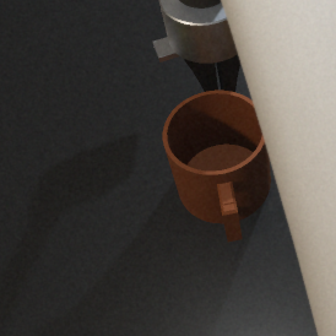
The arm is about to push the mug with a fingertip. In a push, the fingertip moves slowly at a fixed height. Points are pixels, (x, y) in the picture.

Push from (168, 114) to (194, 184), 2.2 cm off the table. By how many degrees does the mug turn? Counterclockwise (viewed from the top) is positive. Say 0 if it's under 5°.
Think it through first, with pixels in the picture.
In the picture, it goes mostly down.
The center of mass is at (221, 167). Projected to the push's height, it's at (223, 174).
The push's line passes left of the center of mass.
Pushing down, left of the center of mass, turns it counterclockwise.
Answer: 22
